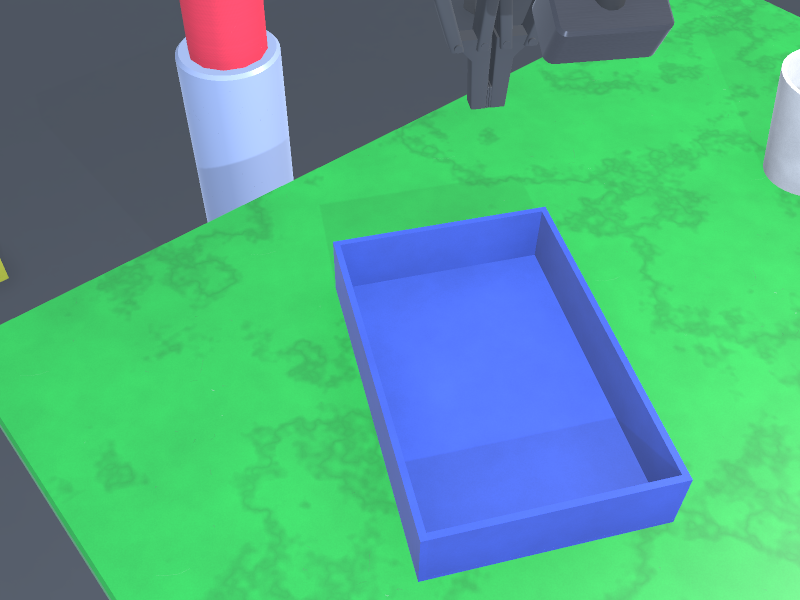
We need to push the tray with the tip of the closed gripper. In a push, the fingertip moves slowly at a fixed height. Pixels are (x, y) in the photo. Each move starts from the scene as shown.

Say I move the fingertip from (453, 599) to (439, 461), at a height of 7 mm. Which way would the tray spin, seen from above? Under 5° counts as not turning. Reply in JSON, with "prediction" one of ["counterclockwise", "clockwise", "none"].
{"prediction": "clockwise"}

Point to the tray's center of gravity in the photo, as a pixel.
(488, 379)

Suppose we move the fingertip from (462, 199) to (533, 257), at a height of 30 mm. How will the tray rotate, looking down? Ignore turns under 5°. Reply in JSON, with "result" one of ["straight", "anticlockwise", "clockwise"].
{"result": "clockwise"}

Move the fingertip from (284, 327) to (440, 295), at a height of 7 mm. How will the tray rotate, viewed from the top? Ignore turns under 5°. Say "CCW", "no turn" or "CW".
CW

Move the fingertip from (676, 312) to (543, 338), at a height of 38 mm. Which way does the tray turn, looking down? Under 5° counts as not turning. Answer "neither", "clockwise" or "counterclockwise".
neither

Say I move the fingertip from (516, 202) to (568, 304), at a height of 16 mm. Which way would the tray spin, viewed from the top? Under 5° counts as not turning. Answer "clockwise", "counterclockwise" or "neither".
clockwise

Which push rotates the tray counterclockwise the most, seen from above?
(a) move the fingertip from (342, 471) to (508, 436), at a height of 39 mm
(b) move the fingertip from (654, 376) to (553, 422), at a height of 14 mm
(a)
